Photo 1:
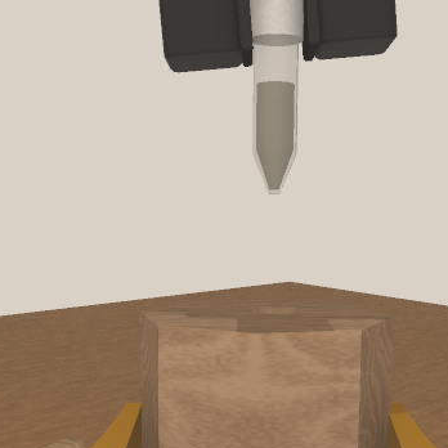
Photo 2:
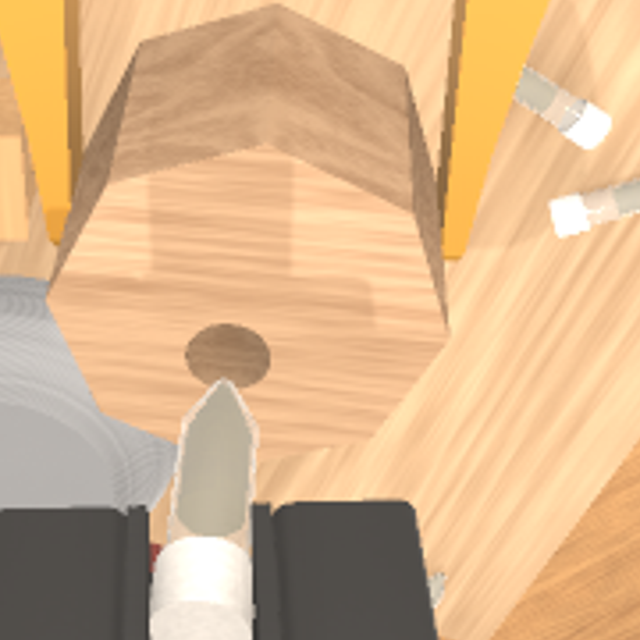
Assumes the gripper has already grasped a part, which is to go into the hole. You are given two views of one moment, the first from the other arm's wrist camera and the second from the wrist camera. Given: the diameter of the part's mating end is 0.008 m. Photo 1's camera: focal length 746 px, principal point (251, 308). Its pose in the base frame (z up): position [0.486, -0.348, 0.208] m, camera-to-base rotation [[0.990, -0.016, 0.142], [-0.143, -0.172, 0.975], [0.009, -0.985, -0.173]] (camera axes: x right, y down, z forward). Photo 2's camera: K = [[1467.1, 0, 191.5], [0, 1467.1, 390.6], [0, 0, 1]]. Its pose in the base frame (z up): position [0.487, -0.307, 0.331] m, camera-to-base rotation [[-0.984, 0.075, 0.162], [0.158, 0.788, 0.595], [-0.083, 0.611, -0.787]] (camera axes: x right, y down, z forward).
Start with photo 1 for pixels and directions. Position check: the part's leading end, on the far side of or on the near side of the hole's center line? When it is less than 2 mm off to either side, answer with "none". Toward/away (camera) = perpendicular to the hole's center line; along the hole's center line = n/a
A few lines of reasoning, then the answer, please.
Photo 1: leading end at (274, 194), hole at (275, 310)
Photo 2: leading end at (224, 385), hole at (228, 357)
Let g be the gap along the axis, d the offset away from photo 1's camera, and s the offset to the right in photo 1
s ≈ -0.7 mm
In photo 1 it looks 21.3 mm out along the axis: 0.99 g + 0.13 d = 21.3
In photo 2 it looks 3.1 mm out along the axis: 0.63 g + 0.77 d + 0.04 s = 3.1
Solving: g = 23.5 mm, d = -15.2 mm
So: near side
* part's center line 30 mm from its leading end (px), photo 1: (276, 24)
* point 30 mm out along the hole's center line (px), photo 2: (210, 526)
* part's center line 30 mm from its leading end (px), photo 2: (203, 593)
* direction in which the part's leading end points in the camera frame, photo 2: [0.08, -0.65, 0.76]
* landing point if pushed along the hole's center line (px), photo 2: (237, 260)
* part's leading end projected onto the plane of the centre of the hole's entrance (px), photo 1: (272, 320)
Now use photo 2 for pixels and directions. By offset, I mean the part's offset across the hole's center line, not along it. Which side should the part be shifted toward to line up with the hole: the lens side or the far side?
the far side
